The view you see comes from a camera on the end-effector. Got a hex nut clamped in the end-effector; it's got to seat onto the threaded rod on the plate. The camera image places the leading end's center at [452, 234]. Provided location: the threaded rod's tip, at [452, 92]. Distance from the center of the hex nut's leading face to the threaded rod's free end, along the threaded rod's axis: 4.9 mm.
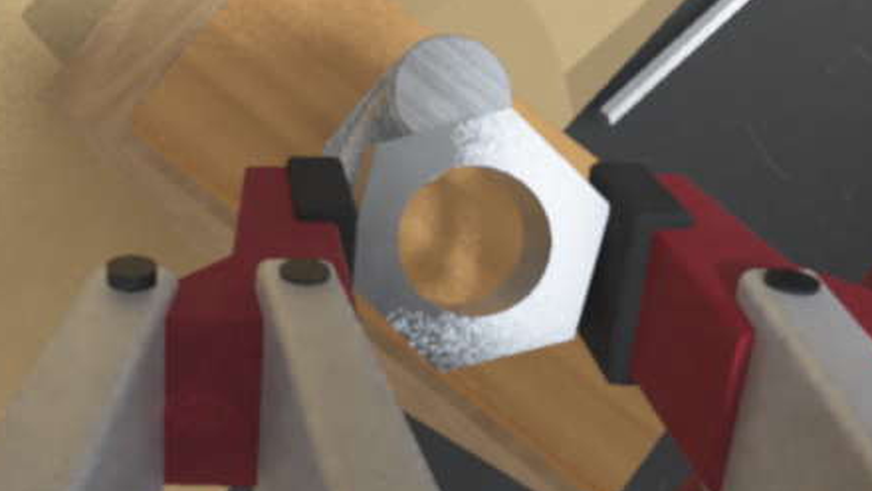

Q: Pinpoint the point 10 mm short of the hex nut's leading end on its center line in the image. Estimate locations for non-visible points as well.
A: [468, 239]

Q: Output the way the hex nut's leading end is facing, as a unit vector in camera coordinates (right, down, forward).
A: [0.05, -0.03, 1.00]

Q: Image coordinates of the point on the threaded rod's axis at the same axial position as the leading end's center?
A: [462, 82]

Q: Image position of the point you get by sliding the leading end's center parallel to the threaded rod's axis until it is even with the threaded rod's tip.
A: [442, 239]

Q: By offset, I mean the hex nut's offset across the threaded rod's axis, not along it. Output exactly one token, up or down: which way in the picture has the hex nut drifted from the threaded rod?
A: down

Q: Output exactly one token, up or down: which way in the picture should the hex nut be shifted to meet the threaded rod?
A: up

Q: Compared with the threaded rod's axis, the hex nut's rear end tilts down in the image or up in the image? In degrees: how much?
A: Down, 10.0 degrees

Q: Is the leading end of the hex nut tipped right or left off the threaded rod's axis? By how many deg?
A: Right, 5.2 degrees

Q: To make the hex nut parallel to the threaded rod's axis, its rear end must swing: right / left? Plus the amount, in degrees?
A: Right, 5.2 degrees
